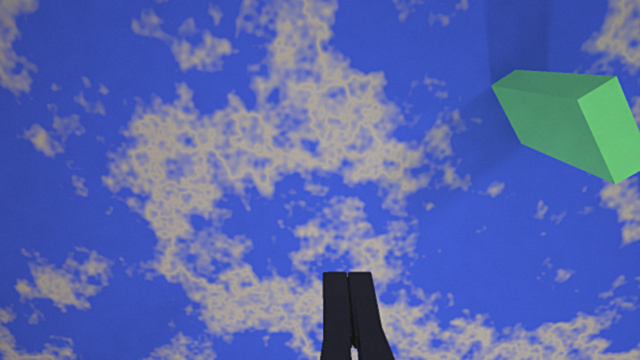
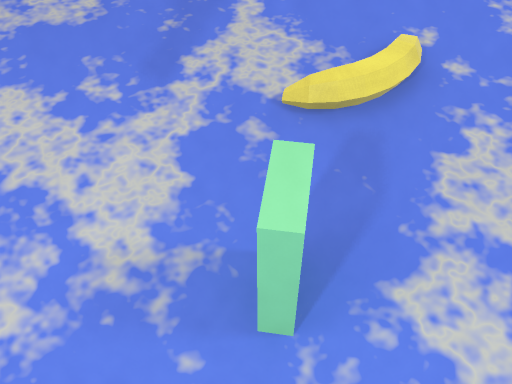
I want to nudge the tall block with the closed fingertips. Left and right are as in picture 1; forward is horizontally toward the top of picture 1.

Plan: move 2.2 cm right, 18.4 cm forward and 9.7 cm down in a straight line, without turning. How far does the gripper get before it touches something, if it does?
About 19.2 cm
